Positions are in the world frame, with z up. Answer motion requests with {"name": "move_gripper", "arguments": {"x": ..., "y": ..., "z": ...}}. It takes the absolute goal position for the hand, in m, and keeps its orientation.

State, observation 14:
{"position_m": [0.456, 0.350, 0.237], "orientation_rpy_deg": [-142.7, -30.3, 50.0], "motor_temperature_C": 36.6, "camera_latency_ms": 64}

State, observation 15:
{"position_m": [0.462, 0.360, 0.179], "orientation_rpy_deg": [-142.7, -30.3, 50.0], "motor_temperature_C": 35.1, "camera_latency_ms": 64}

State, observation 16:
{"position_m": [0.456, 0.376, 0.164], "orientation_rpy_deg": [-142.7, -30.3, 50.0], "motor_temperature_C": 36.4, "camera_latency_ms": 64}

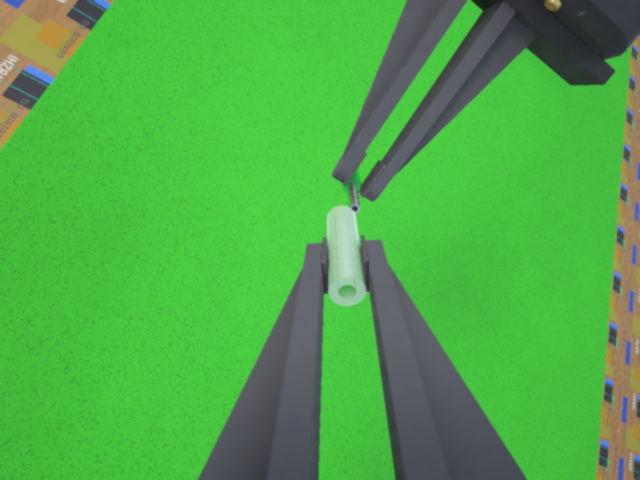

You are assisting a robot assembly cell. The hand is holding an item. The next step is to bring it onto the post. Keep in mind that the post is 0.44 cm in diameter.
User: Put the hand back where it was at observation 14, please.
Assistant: {"name": "move_gripper", "arguments": {"x": 0.456, "y": 0.350, "z": 0.237}}
